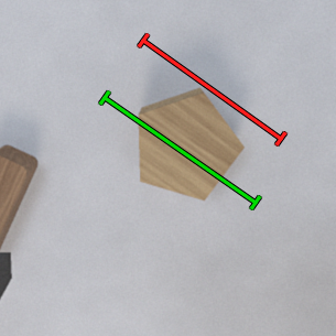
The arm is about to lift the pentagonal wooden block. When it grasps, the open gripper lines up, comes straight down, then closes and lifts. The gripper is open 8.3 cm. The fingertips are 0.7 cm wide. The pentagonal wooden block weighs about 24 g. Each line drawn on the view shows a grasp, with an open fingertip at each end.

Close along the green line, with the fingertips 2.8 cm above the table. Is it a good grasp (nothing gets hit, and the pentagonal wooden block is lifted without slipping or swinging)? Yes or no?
No
